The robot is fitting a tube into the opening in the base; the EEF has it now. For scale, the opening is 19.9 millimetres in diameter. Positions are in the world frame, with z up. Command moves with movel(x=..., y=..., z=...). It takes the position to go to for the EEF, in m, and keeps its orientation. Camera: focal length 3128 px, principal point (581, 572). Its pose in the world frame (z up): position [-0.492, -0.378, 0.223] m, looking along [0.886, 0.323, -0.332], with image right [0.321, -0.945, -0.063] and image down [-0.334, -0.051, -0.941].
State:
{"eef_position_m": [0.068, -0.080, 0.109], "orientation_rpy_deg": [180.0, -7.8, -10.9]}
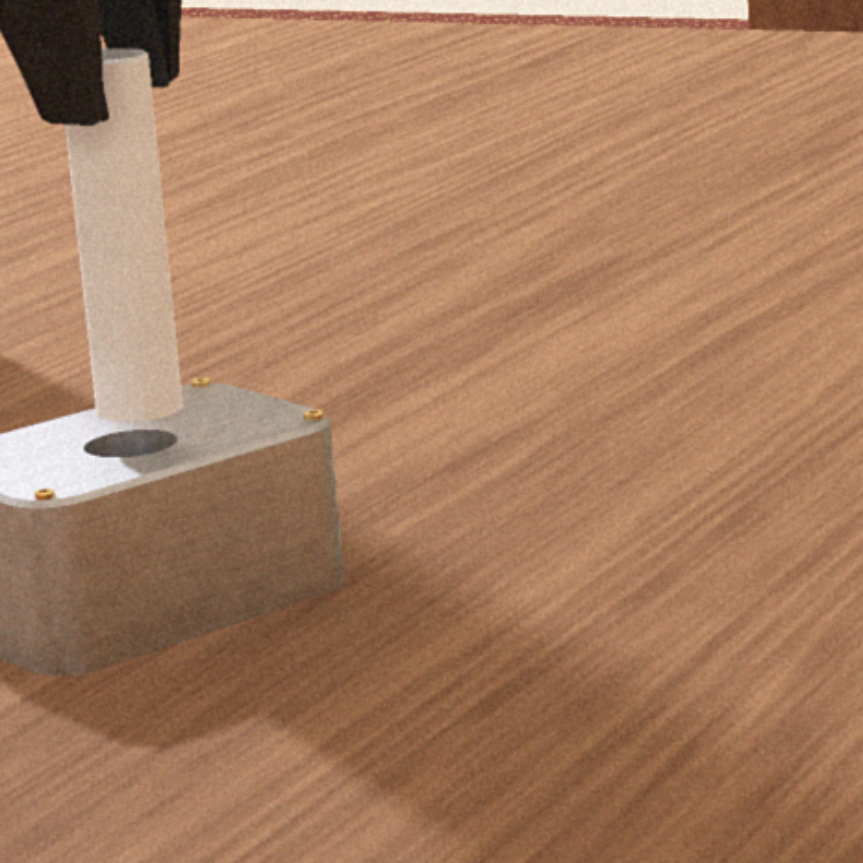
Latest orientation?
[180.0, -7.8, -10.9]

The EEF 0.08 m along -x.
movel(x=-0.012, y=-0.080, z=0.109)
